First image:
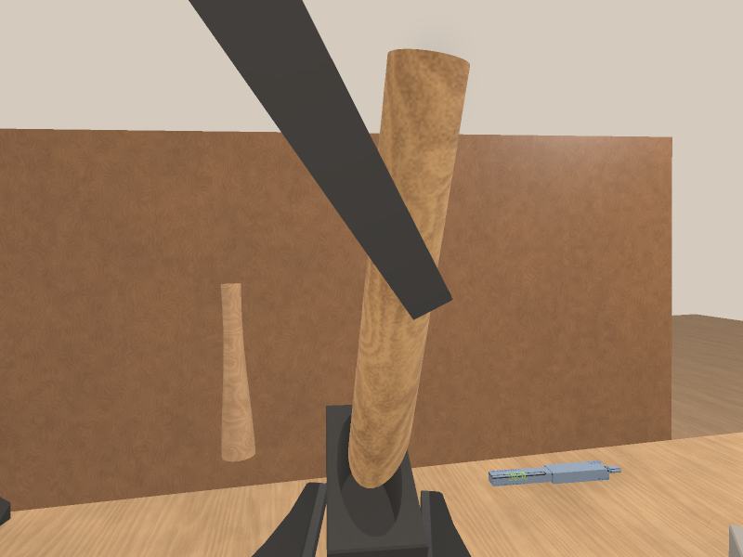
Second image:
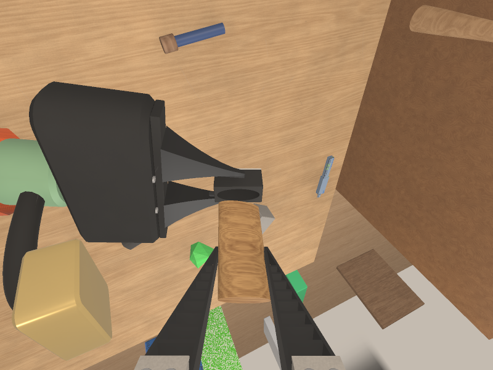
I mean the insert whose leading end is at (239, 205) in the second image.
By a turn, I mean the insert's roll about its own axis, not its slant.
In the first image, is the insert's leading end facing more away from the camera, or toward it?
away
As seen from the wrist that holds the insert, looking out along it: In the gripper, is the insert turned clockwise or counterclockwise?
clockwise
